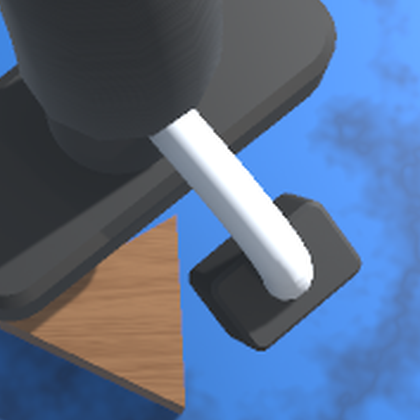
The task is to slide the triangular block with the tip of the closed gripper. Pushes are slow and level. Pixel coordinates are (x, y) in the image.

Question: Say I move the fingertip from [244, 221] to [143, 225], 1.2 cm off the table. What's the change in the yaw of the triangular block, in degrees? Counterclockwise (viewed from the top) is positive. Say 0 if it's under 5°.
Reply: 29
